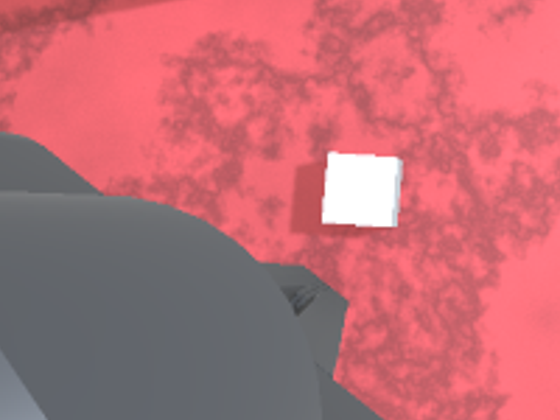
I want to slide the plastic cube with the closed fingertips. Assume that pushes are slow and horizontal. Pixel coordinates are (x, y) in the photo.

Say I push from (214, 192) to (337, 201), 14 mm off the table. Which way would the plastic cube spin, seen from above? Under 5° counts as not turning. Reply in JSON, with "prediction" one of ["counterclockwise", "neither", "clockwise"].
{"prediction": "counterclockwise"}
